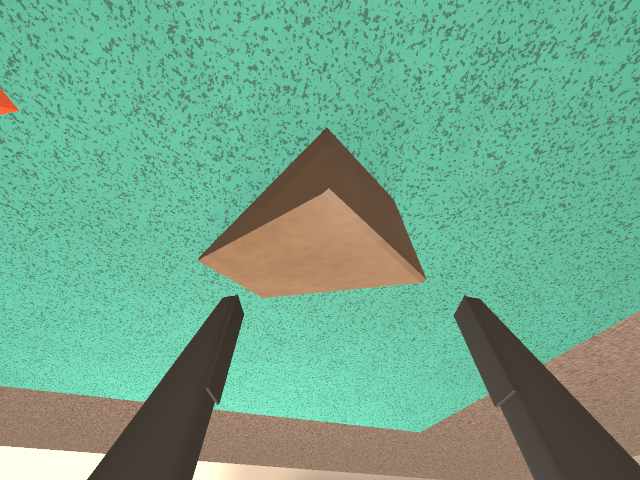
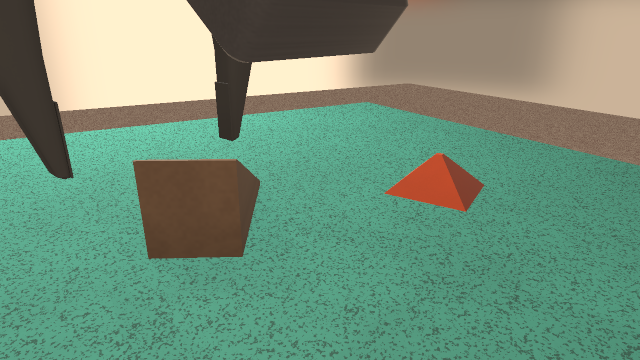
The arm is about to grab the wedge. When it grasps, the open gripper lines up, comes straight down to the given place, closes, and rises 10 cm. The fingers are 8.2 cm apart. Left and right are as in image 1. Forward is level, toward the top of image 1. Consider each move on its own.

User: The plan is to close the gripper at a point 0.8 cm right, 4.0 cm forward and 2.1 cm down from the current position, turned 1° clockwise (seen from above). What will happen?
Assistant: It slips out as the fingers close.

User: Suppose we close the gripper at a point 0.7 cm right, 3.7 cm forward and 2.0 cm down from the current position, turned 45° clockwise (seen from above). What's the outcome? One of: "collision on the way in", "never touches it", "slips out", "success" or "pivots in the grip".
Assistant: success

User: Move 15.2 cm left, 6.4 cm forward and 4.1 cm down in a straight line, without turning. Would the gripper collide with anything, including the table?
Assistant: Yes.
